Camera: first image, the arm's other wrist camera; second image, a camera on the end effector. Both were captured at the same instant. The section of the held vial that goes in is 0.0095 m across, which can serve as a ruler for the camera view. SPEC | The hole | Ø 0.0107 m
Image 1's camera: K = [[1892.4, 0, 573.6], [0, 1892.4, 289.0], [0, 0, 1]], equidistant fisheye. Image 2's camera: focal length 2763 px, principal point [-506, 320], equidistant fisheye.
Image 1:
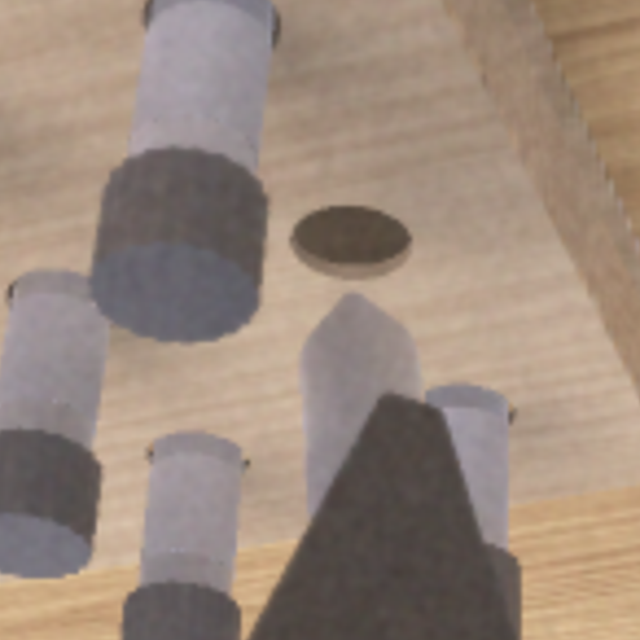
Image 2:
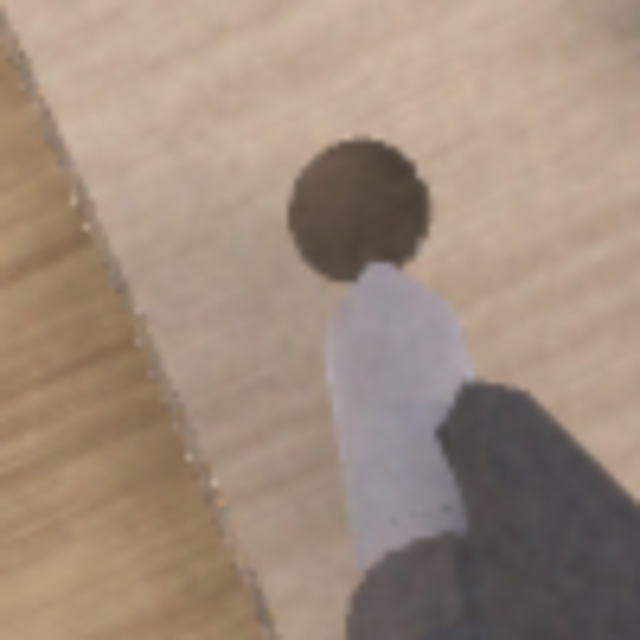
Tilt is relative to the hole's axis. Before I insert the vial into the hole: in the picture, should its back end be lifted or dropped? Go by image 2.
Lifted
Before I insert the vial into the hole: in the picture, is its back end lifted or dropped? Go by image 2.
Dropped
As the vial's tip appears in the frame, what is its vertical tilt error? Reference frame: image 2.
Tip tilted up
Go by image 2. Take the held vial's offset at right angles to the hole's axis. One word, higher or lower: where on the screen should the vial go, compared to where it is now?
higher
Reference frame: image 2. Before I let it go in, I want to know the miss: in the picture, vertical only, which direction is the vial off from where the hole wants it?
Down
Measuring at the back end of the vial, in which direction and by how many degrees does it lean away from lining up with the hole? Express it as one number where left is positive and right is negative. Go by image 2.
+4°
